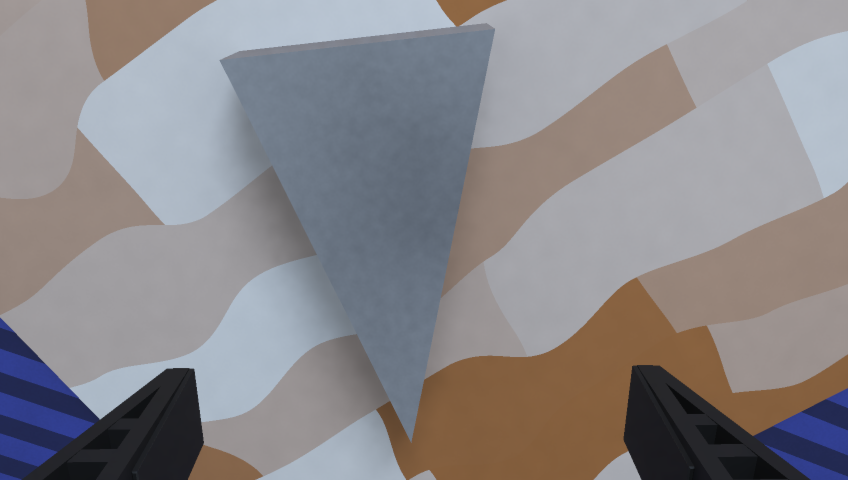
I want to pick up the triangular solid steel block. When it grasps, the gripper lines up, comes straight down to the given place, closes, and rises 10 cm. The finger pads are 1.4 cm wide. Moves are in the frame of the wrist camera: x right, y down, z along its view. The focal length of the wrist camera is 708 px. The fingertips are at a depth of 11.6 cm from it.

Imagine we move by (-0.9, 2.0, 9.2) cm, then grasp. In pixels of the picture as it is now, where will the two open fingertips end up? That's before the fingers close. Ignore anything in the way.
(268, 398) and (506, 397)

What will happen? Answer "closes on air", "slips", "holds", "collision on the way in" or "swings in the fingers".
swings in the fingers
